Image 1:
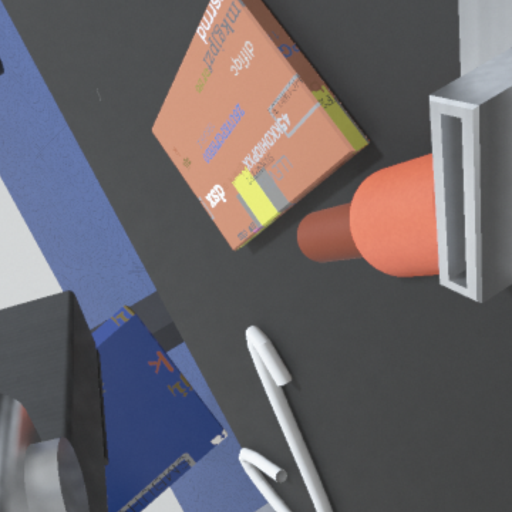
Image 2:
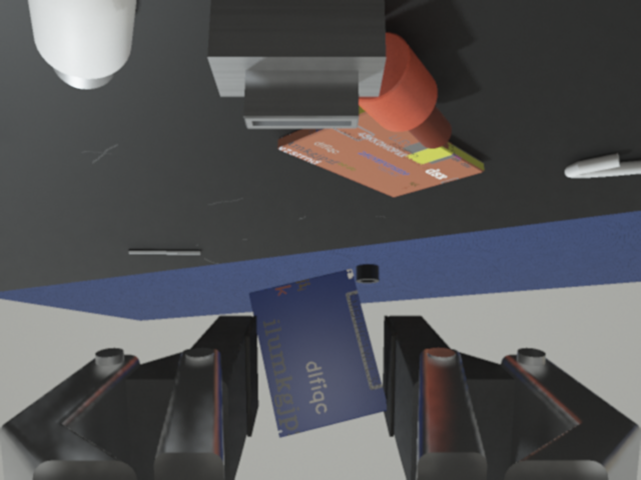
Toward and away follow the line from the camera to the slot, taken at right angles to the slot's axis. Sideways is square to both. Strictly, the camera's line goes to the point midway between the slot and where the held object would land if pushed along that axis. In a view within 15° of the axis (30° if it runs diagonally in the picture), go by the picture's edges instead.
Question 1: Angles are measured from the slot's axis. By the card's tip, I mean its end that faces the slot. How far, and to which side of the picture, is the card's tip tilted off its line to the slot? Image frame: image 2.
13.6° to the left
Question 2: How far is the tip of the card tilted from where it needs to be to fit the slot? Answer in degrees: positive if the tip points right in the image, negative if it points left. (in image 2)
-13.6°
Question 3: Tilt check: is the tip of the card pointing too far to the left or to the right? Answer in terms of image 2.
left
